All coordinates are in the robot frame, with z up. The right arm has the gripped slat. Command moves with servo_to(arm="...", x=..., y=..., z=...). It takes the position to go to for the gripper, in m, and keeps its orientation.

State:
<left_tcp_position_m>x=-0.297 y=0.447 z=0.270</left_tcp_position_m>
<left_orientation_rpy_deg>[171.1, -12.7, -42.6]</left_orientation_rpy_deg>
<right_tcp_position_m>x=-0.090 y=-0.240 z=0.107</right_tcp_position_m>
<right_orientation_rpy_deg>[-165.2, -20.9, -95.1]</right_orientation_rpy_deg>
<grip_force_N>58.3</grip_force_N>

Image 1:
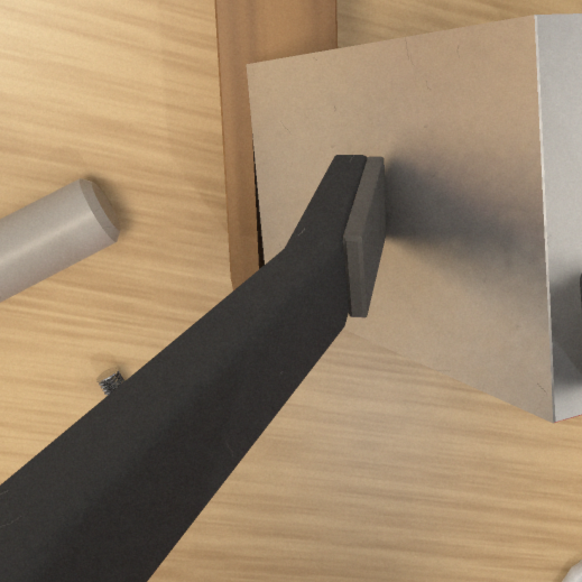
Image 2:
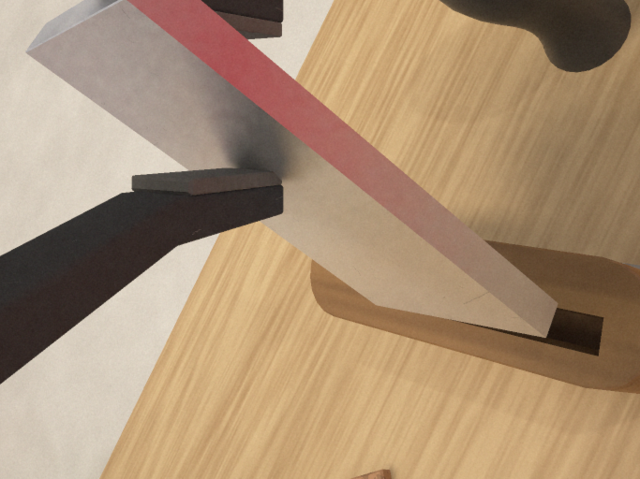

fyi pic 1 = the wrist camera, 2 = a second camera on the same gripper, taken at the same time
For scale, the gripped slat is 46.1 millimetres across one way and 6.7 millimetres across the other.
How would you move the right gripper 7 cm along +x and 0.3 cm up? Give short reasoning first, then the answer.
Now at x=-0.090 y=-0.240 z=0.107
Move by x=0.070 y=0.000 z=0.003
x: -0.090 + 0.070 = -0.020
y: -0.240 + 0.000 = -0.240
z: 0.107 + 0.003 = 0.110
So: servo_to(arm="right", x=-0.020, y=-0.240, z=0.110)

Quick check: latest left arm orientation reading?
[171.1, -12.7, -42.6]
